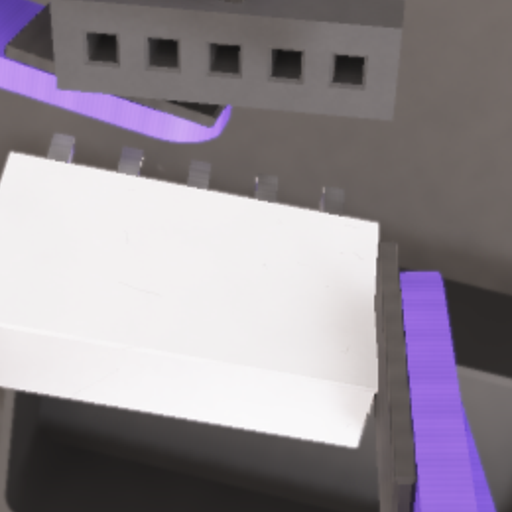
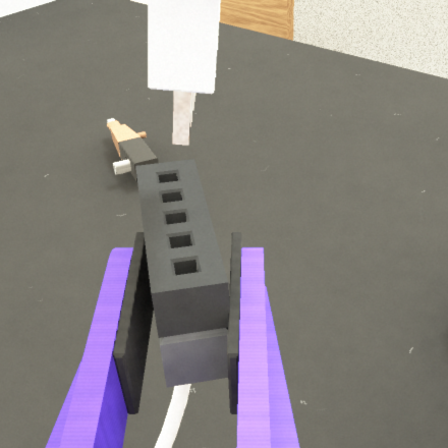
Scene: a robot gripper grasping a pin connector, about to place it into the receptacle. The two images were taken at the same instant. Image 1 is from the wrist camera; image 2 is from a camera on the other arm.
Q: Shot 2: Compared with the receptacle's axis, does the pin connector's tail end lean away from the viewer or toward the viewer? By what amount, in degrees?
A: 4° away
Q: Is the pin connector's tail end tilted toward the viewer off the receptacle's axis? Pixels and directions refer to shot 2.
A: no
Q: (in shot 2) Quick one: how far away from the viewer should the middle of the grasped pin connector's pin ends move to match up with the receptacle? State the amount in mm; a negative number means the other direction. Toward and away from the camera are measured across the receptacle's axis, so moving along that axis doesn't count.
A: -0.6
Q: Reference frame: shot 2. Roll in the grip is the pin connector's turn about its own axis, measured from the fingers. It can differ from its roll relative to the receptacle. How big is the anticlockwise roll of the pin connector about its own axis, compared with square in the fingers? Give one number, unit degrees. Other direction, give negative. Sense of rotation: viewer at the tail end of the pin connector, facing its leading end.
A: -12
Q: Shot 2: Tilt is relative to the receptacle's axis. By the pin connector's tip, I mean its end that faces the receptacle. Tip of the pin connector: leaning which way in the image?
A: Left
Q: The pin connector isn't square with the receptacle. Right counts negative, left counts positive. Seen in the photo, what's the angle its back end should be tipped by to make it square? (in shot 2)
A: 8°
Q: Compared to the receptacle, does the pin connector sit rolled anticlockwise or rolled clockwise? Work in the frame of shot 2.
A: clockwise
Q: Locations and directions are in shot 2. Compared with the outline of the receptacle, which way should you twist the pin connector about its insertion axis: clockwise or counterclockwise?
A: Twist it counterclockwise.
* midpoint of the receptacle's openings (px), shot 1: (224, 60)
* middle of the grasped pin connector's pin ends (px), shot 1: (199, 169)
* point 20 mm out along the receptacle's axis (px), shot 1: (198, 133)
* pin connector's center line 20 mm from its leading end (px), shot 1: (181, 284)
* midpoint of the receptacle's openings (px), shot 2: (175, 216)
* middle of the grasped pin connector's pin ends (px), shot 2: (187, 107)
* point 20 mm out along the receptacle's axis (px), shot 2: (163, 116)
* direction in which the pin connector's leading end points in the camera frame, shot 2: [-0.09, 0.83, 0.55]
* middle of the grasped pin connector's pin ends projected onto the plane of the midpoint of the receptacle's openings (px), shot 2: (197, 212)
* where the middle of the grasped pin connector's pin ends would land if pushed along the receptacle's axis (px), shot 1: (226, 90)
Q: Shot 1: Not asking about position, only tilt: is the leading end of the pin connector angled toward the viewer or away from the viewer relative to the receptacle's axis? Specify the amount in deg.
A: 6° toward
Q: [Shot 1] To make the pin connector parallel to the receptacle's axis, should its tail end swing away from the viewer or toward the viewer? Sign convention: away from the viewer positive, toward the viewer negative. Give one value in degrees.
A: -6
